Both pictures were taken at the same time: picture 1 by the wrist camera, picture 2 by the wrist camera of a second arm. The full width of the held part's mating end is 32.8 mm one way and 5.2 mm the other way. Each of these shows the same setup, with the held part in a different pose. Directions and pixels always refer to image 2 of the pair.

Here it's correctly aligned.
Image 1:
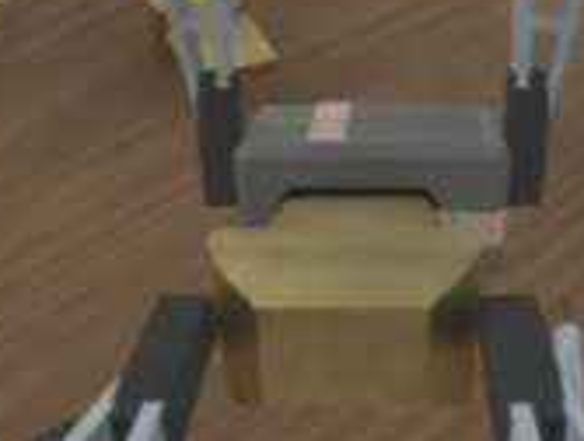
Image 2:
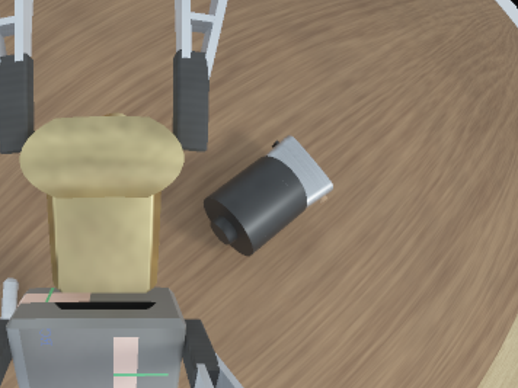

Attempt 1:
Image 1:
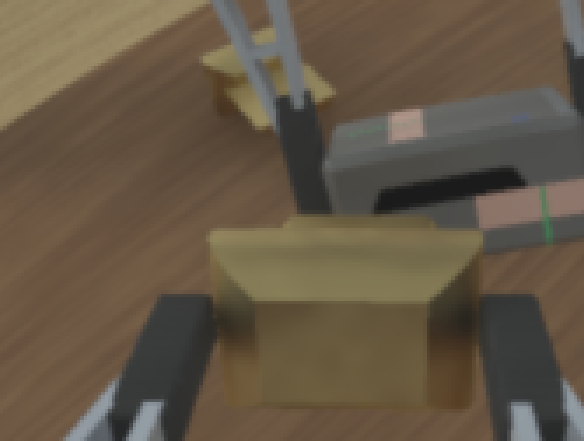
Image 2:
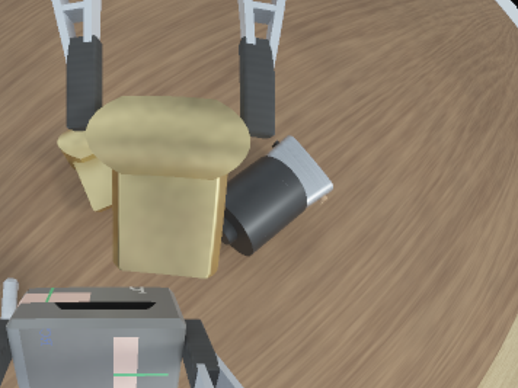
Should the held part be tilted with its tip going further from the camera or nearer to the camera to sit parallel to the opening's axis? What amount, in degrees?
1° nearer

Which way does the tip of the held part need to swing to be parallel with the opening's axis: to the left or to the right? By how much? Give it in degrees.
0°

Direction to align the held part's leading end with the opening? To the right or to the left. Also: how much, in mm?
18.0 mm left

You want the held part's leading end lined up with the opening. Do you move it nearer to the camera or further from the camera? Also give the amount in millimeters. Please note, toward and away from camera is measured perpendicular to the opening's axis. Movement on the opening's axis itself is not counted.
1.4 mm nearer

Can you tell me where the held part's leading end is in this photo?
x=163, y=271

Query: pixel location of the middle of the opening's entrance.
x=104, y=305

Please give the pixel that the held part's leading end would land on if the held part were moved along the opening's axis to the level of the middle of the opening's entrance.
x=161, y=305

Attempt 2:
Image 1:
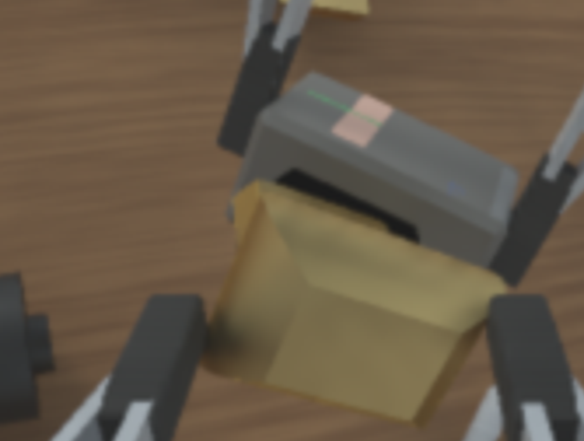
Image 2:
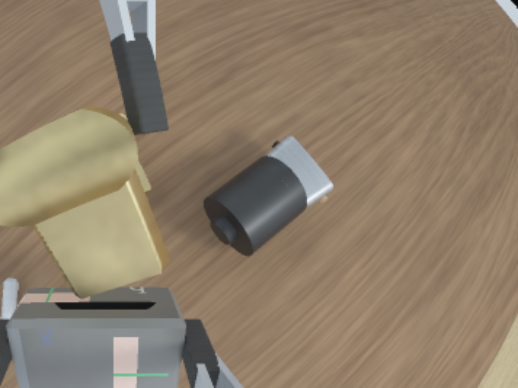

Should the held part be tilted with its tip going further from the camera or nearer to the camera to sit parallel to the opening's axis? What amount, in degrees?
11° nearer

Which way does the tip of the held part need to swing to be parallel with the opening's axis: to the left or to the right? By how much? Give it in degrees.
22° left

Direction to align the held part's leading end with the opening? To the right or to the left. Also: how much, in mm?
4.8 mm left

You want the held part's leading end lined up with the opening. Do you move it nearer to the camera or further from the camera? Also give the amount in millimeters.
0.4 mm further

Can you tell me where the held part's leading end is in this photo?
x=120, y=282

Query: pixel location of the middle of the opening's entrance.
x=104, y=305

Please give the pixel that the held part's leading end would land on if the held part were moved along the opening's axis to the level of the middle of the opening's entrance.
x=120, y=305

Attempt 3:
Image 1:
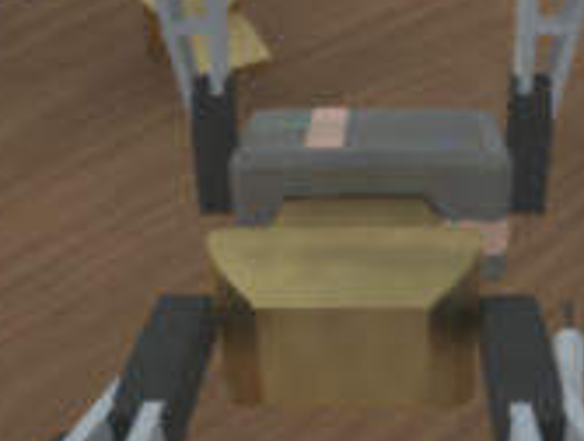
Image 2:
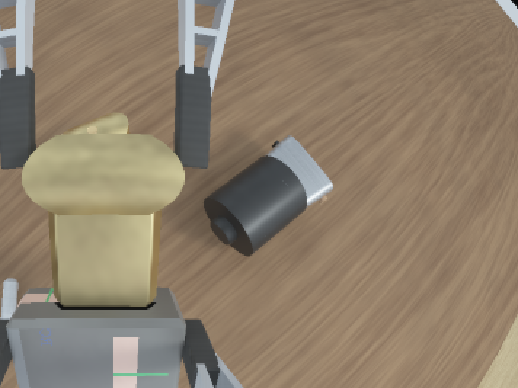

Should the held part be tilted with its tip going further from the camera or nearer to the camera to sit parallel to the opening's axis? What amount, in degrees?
1° nearer

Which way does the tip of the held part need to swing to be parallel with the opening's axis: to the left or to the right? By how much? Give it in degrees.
0°

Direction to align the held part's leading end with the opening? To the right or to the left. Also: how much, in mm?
0.0 mm

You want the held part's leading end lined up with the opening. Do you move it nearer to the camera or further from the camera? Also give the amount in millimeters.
0.0 mm

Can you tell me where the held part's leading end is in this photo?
x=104, y=302

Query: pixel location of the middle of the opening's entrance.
x=104, y=305

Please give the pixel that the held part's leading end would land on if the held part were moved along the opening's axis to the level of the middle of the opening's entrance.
x=104, y=305
